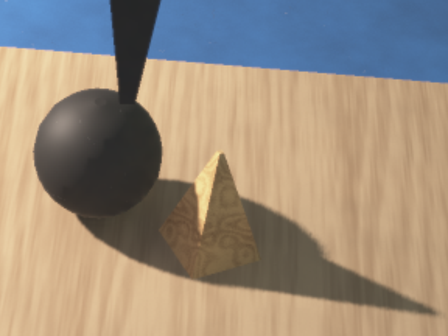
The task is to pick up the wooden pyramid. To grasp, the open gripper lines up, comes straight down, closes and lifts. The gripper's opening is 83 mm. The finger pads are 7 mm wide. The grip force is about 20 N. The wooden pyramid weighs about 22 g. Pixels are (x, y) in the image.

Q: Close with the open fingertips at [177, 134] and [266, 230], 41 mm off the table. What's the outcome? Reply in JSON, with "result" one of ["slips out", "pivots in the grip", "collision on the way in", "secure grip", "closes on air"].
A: {"result": "secure grip"}
